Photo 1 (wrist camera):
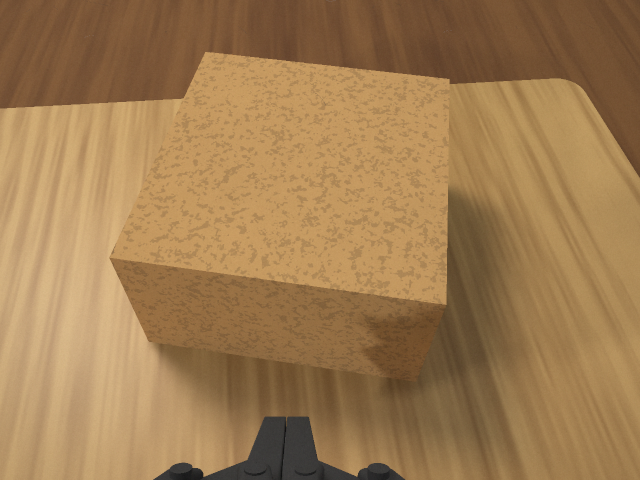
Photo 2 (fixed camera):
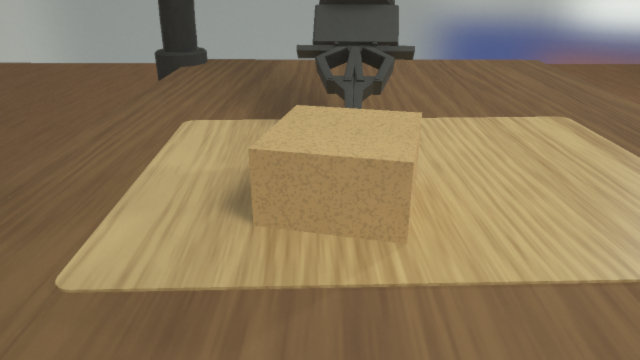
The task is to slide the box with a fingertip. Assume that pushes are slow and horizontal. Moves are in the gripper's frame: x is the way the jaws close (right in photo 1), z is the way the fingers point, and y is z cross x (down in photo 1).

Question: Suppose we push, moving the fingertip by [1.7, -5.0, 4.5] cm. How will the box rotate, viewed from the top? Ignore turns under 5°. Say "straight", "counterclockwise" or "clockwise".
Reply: counterclockwise

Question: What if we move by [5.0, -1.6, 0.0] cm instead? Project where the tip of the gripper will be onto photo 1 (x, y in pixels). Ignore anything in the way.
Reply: [474, 395]

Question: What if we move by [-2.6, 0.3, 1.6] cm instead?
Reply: [201, 438]

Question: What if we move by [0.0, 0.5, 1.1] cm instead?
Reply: [287, 451]
